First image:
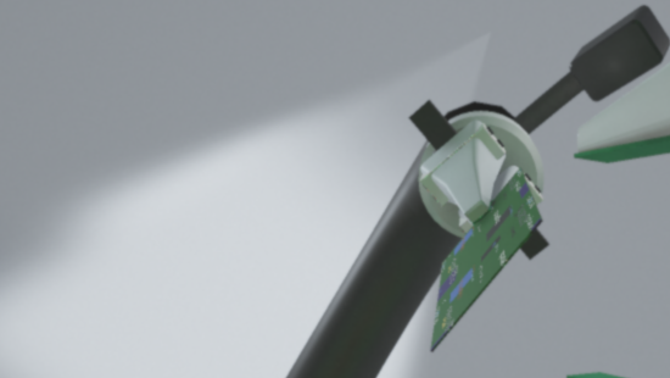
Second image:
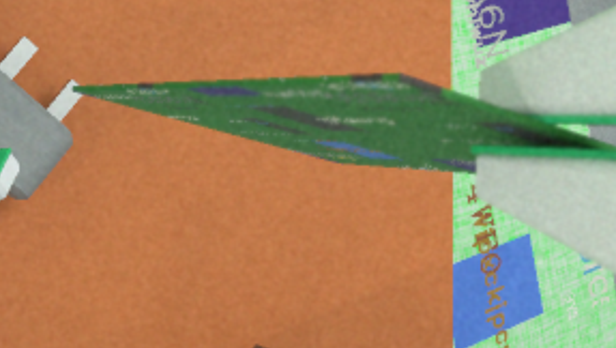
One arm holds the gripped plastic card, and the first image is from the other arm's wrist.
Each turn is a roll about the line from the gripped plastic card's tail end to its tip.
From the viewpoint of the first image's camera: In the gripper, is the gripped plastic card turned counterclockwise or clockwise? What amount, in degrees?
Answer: Counterclockwise, 12°
